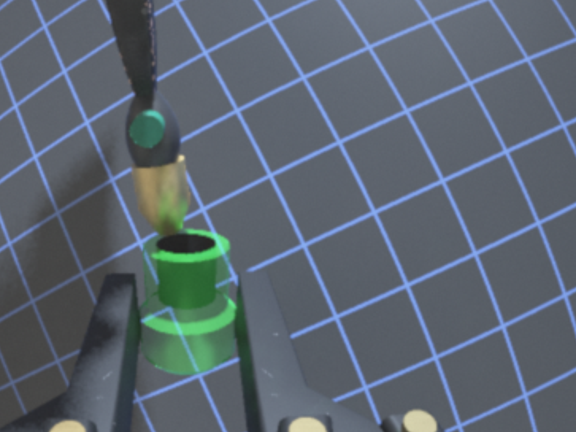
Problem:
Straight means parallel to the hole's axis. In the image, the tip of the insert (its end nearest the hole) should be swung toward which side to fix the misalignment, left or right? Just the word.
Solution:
left
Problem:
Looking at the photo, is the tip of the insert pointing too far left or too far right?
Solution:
It's pointing too far right.
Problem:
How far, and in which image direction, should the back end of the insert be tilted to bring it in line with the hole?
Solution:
7° to the right
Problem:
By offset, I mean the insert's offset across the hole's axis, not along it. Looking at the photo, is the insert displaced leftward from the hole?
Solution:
Yes
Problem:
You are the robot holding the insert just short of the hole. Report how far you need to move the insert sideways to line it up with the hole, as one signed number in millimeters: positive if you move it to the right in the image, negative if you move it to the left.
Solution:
+3.2 mm
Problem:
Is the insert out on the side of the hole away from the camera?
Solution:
Yes
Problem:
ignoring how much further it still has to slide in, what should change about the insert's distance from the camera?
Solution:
make it closer
